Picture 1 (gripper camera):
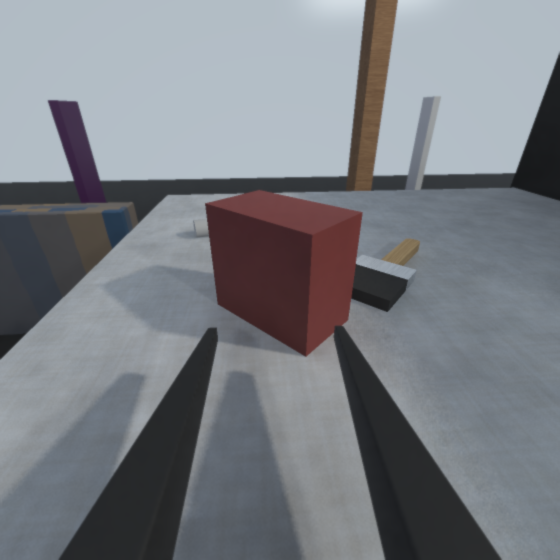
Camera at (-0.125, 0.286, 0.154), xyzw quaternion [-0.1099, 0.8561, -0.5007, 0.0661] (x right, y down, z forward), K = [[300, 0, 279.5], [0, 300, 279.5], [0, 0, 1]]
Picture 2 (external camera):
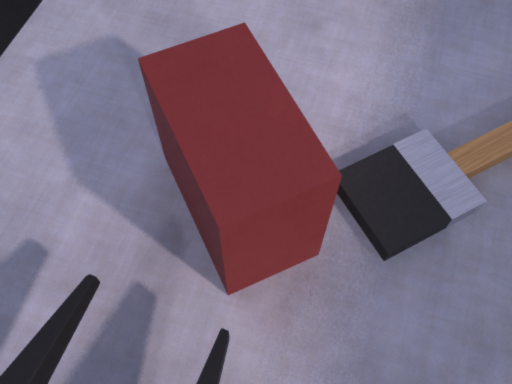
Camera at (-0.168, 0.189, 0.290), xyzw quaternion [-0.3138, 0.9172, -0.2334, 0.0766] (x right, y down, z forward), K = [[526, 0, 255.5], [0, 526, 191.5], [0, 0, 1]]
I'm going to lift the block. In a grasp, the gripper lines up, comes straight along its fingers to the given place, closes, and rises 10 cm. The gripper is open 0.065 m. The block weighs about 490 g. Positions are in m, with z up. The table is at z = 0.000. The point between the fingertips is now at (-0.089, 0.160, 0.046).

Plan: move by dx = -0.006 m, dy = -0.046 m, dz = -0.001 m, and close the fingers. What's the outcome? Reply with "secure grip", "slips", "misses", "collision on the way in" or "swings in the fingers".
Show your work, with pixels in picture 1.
Open fingertips: (254, 293) and (349, 292)
Their height above the table: 0.045 m
Way in: clear.
The fingers overlap it by 0.013 m from their tips.
They meet a corner or a slope.
That's too steep for friction to hold.
Answer: slips
